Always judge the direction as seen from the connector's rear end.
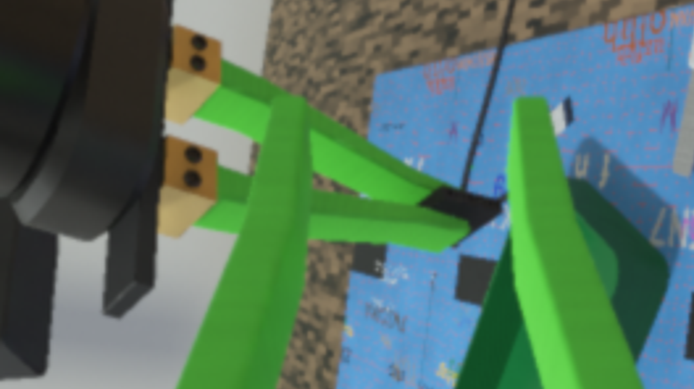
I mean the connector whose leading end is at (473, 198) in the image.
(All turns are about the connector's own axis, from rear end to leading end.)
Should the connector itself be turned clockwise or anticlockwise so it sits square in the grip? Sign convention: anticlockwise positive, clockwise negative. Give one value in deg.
5.1
